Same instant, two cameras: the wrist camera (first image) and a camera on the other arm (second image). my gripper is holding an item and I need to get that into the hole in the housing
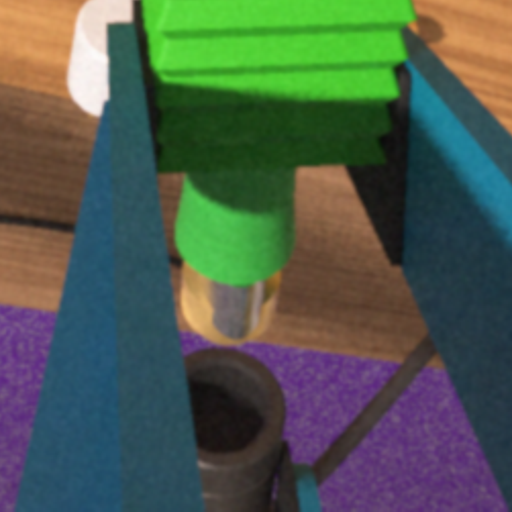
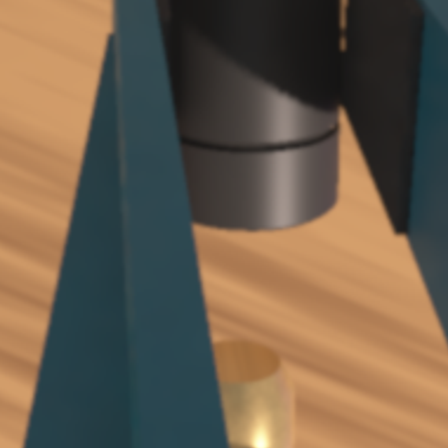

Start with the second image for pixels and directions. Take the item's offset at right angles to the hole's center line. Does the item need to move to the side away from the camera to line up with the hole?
No
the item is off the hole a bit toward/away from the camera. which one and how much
away, 2.2 mm
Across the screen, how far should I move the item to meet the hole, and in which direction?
0.6 mm to the right
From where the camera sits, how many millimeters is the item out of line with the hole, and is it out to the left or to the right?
0.6 mm, to the left
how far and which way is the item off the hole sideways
0.6 mm left
